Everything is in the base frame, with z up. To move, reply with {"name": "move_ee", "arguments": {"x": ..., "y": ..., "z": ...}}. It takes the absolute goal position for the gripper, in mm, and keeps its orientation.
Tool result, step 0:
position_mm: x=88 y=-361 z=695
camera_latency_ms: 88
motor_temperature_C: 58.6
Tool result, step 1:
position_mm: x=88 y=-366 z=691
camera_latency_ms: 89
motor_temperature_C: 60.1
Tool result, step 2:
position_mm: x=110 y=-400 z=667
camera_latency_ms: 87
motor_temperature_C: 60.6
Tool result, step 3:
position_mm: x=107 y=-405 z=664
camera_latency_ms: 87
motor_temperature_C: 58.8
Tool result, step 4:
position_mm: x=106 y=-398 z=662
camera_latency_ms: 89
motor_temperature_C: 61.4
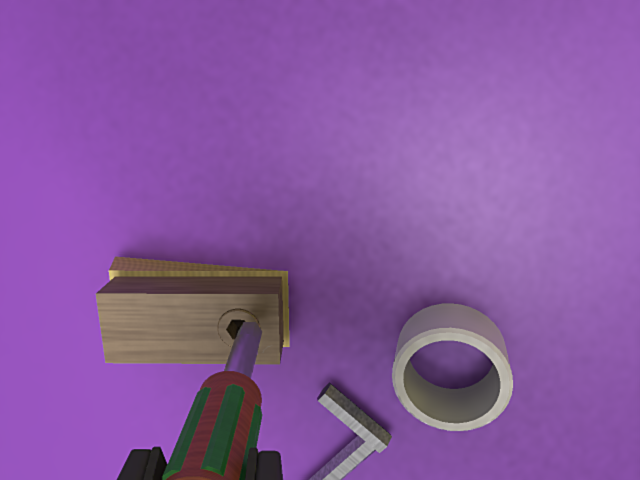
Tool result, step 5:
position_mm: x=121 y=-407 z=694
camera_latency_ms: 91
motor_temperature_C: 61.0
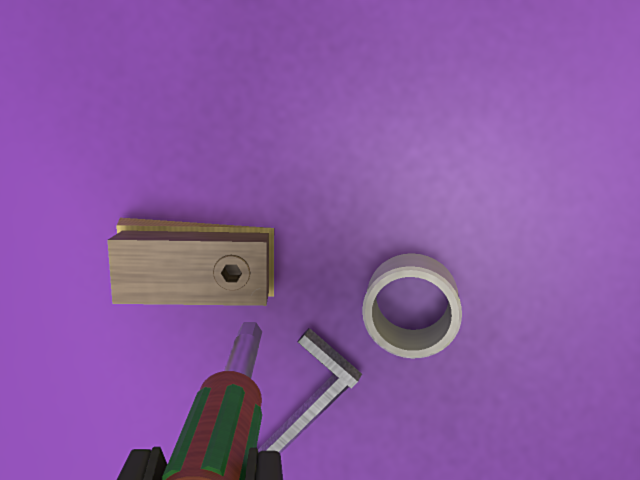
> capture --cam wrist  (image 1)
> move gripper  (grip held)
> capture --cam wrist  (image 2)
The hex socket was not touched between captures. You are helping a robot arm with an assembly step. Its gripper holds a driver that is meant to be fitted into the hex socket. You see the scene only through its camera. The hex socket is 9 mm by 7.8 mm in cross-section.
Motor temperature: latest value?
61.0 C

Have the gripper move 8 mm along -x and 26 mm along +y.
{"name": "move_ee", "arguments": {"x": 113, "y": -381, "z": 694}}
